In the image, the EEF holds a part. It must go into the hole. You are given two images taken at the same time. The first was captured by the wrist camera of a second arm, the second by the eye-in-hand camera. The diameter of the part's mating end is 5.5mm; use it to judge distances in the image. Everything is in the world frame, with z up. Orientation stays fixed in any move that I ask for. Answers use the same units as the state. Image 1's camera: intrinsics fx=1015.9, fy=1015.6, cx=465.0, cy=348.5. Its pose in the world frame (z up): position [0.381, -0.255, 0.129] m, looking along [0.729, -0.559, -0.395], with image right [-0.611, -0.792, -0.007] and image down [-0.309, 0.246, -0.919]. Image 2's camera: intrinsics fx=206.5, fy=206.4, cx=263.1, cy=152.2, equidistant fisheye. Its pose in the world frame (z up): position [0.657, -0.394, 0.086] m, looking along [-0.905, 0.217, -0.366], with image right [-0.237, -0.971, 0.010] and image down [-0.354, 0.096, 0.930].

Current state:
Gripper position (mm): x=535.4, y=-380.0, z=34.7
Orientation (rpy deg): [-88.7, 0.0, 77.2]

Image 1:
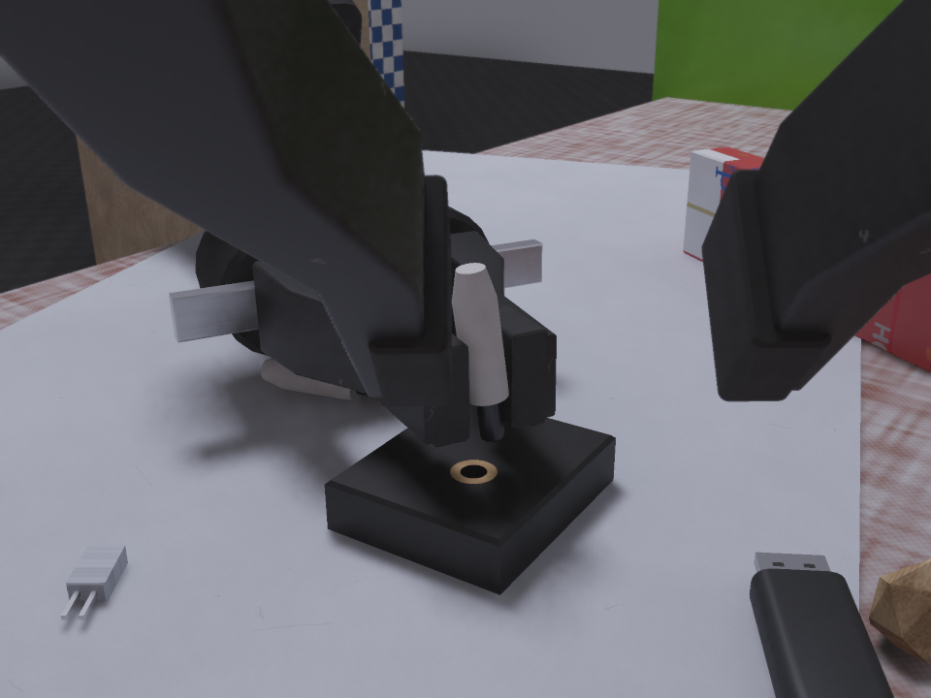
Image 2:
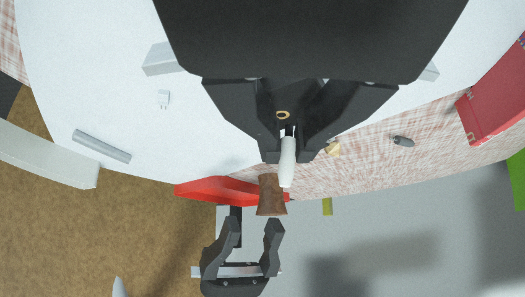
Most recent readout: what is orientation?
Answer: [-88.7, 0.0, 77.2]
